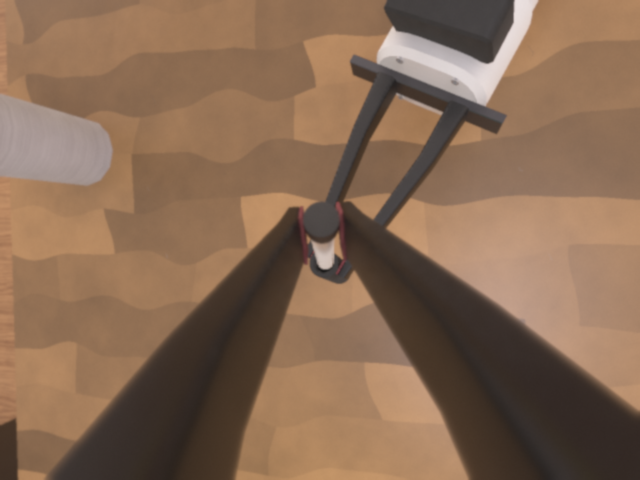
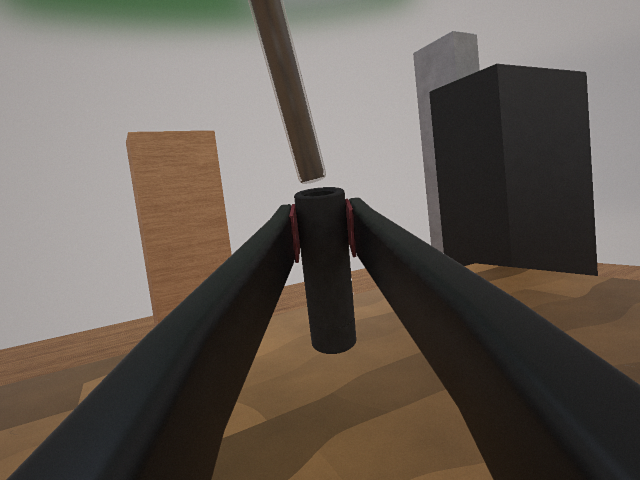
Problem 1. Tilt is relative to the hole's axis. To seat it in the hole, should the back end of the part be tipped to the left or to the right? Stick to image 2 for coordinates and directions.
right
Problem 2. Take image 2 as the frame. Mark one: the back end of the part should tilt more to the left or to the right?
right
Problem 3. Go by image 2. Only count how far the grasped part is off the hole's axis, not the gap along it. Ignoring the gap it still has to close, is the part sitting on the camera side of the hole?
Yes
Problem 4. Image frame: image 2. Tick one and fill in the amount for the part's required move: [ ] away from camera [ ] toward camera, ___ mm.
Away from camera, 1.4 mm
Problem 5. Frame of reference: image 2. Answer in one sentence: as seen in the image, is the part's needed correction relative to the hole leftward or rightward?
Its needed correction is rightward.
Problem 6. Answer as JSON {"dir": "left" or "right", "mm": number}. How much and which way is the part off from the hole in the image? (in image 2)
{"dir": "left", "mm": 1.5}
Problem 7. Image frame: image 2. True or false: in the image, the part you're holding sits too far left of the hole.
True
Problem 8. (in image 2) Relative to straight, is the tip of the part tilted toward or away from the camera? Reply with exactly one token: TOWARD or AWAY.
AWAY
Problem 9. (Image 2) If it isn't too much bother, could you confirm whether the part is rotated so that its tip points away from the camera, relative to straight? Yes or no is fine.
Yes
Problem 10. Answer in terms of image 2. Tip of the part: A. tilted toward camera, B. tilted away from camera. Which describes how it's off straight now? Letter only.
B
